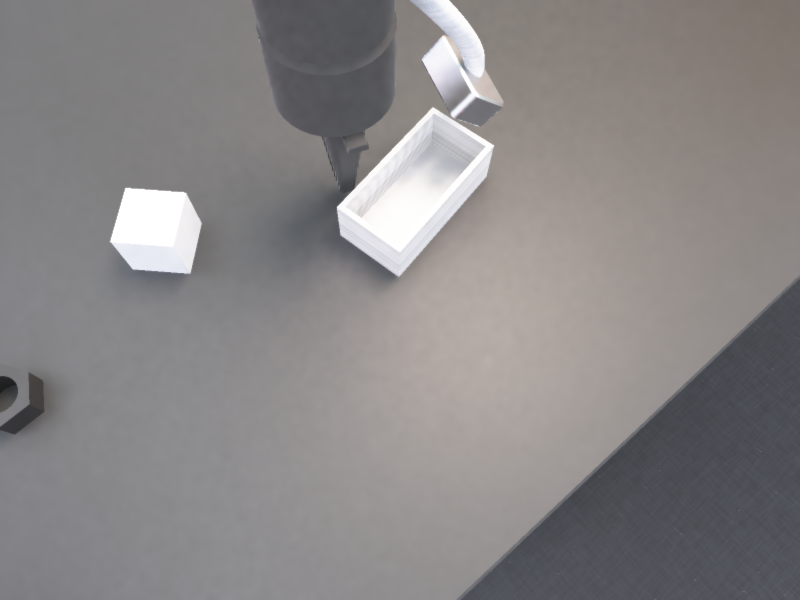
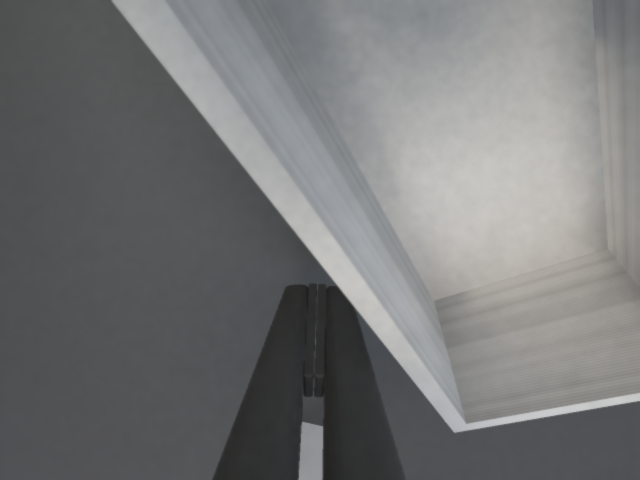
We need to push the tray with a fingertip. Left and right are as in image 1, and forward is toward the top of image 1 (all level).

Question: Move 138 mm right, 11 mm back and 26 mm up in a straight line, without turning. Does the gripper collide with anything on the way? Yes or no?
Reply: Yes
